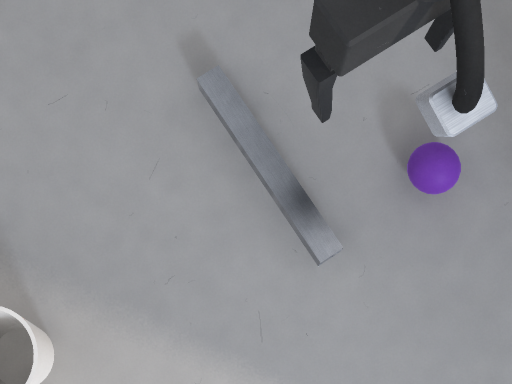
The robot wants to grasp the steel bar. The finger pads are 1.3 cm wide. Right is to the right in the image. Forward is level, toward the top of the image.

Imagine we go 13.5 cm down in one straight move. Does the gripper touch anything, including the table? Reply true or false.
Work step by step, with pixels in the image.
Path of the gripper's tip: (377, 77) to (353, 133)
Height above the table: 14.1 cm to 0.6 cm
Nothing is in the way.
Answer: false
